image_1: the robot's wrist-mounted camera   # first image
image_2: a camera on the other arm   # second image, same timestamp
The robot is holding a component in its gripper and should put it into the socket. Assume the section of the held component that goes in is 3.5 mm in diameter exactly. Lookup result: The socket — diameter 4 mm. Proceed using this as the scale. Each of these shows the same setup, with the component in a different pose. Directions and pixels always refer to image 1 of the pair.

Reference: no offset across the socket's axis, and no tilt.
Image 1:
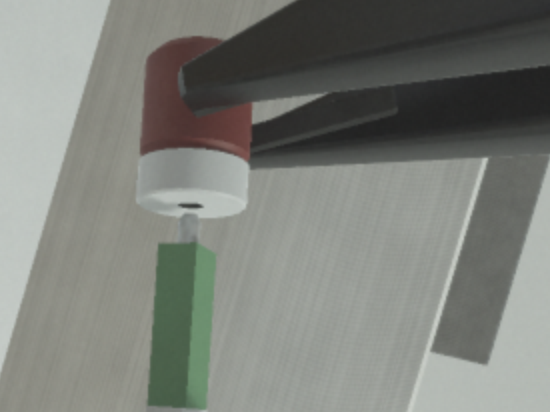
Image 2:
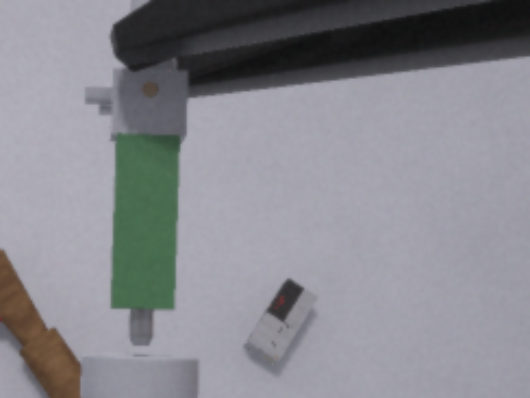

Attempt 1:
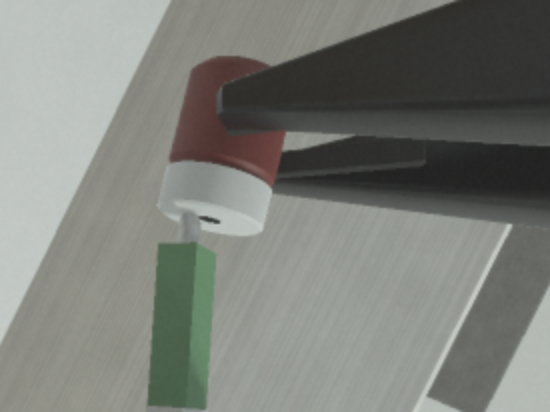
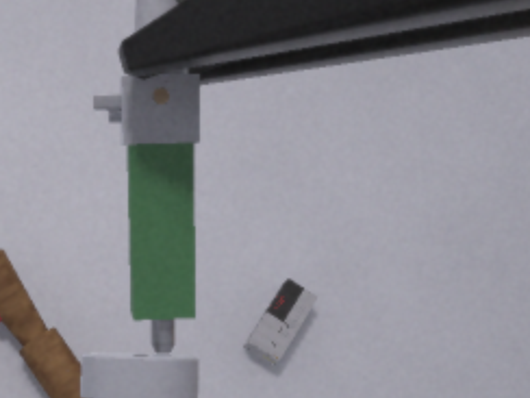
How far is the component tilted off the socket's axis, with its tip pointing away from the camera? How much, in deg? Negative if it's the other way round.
0

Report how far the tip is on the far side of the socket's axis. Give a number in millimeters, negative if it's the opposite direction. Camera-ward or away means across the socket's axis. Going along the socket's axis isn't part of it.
-3

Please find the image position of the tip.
(190, 214)

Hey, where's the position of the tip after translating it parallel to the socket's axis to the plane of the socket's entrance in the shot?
(190, 211)

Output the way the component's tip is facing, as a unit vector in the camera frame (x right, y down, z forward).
[0.07, -1.00, 0.03]

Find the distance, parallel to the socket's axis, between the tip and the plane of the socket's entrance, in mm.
1 mm

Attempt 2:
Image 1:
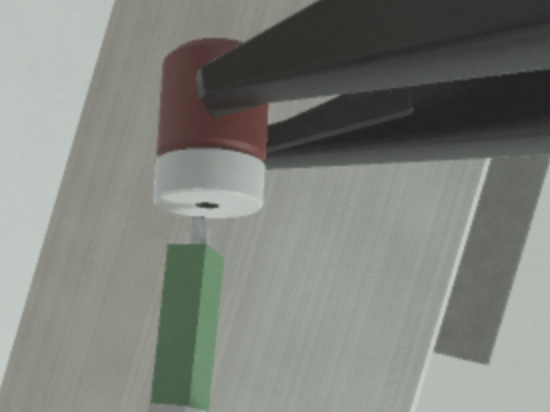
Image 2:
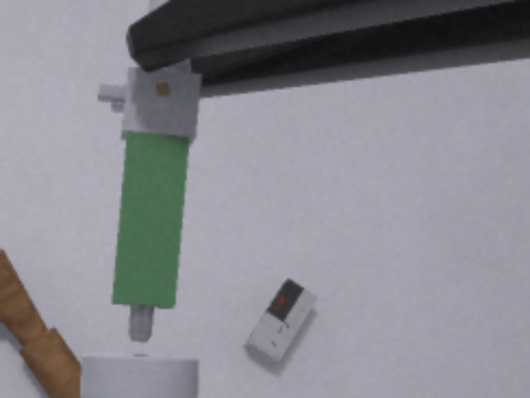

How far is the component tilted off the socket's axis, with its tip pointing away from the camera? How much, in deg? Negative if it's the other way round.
3

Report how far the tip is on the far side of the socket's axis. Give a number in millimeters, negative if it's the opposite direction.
1

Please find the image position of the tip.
(200, 217)

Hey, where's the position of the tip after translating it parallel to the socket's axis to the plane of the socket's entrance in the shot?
(200, 206)

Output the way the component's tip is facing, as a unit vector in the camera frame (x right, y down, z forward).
[0.11, -0.99, 0.08]

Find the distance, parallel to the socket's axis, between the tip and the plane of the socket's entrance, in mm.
2 mm
